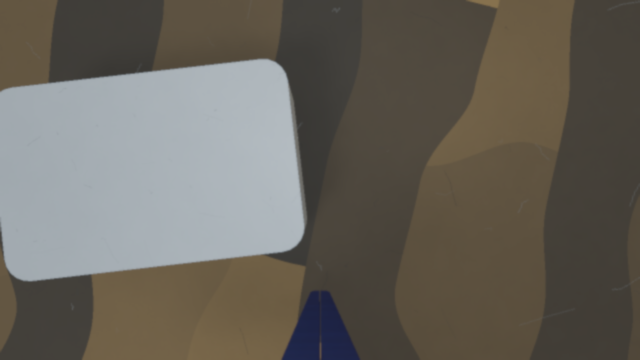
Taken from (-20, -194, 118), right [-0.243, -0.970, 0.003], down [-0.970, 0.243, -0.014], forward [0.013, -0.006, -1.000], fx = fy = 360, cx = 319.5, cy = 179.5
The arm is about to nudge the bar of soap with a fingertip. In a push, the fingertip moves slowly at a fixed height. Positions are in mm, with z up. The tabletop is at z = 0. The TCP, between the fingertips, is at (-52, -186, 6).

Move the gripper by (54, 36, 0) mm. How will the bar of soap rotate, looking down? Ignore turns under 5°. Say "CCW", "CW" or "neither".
CCW

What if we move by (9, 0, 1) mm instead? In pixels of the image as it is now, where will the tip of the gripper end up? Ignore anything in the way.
(313, 267)
